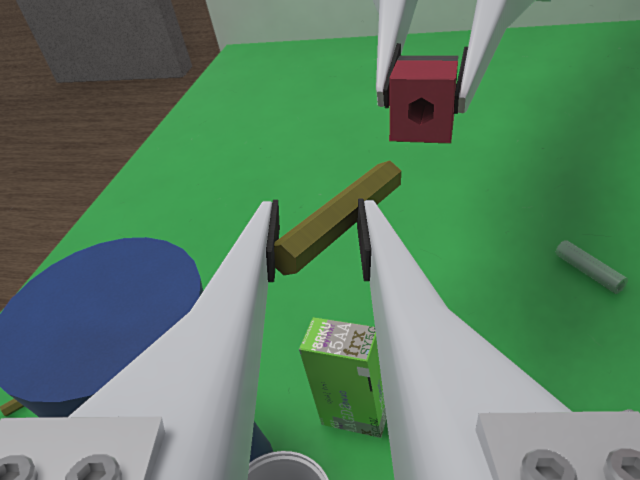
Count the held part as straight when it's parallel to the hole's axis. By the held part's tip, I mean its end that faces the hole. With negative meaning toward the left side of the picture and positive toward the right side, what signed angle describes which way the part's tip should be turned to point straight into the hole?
-20.6°
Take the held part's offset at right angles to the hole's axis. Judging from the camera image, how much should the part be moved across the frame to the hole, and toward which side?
3.6 mm toward the right
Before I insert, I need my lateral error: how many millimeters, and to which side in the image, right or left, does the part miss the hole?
3.6 mm, left
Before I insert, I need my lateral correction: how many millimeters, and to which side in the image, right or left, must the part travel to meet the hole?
3.6 mm, right
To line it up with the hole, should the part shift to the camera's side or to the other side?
the camera's side
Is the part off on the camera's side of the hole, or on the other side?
the other side
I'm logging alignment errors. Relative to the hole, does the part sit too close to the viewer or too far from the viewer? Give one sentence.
It sits too far from the viewer.
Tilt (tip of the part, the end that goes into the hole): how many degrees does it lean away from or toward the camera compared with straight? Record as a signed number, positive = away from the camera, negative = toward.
-5.5°
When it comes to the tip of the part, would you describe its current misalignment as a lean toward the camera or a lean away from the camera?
Toward
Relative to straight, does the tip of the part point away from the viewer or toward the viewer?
toward
